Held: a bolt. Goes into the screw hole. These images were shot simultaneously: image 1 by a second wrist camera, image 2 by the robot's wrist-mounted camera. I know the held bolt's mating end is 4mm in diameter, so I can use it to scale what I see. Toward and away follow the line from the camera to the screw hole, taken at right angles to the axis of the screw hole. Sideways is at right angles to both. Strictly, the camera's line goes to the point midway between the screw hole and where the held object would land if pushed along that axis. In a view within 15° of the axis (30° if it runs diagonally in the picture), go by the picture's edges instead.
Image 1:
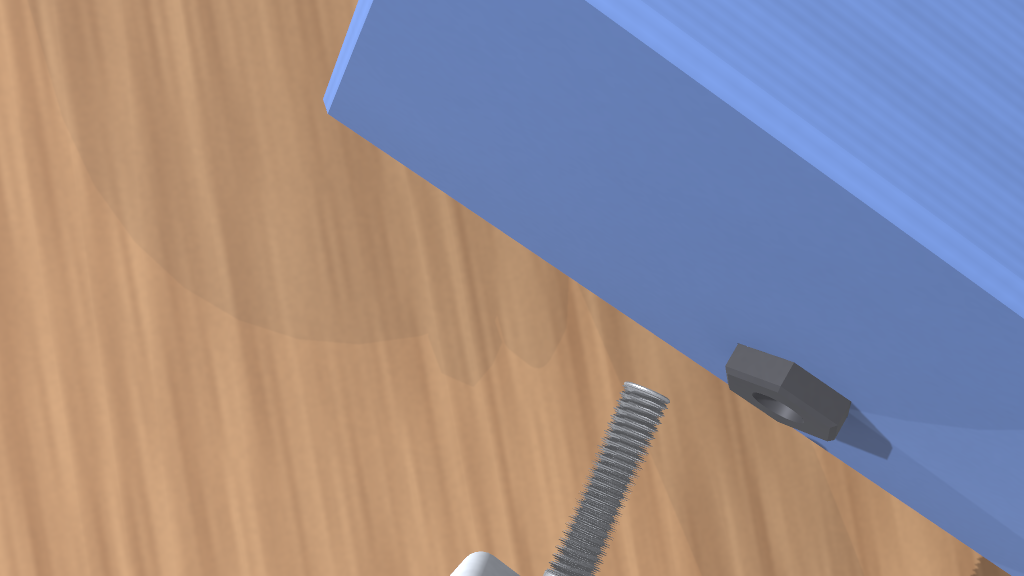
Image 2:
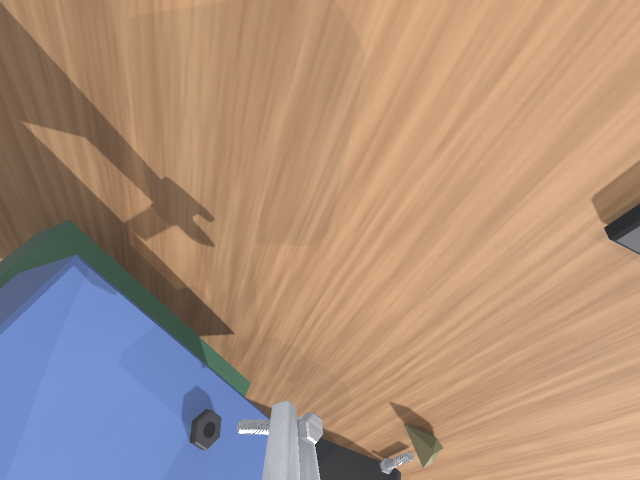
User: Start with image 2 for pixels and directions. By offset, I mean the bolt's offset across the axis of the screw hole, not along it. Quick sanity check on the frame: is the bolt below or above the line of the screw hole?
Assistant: Above
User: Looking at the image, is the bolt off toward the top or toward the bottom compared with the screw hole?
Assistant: It's off toward the top of the image.
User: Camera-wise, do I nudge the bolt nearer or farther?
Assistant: nearer
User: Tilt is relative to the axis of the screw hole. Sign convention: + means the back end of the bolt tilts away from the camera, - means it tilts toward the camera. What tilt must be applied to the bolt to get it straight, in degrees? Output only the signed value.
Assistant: +8
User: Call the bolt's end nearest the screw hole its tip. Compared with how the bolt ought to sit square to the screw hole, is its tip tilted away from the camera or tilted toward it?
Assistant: Away from the camera
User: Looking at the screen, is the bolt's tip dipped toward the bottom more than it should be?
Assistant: Yes
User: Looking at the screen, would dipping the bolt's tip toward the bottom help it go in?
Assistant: No
